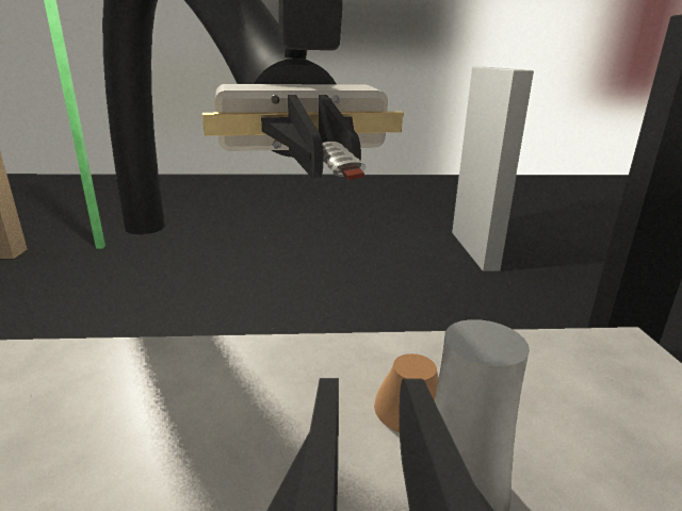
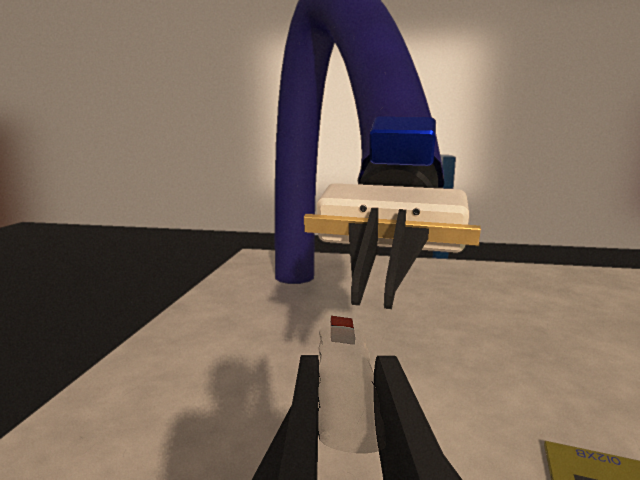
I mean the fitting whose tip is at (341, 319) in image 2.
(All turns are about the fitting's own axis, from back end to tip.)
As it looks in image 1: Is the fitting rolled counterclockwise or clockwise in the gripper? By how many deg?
8° counterclockwise
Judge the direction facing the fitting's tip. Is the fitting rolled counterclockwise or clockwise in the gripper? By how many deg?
8° counterclockwise
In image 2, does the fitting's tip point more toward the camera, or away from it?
Away
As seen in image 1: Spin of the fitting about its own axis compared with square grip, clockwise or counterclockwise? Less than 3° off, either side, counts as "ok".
Counterclockwise
